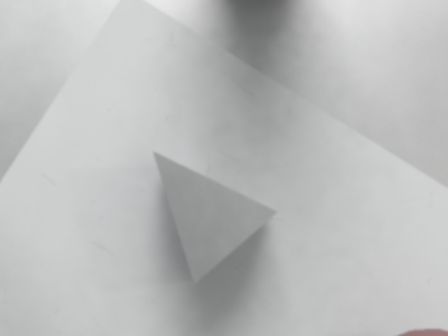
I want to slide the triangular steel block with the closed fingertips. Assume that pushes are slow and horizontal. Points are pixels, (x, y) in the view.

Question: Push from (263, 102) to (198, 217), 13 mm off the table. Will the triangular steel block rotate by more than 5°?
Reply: Yes.
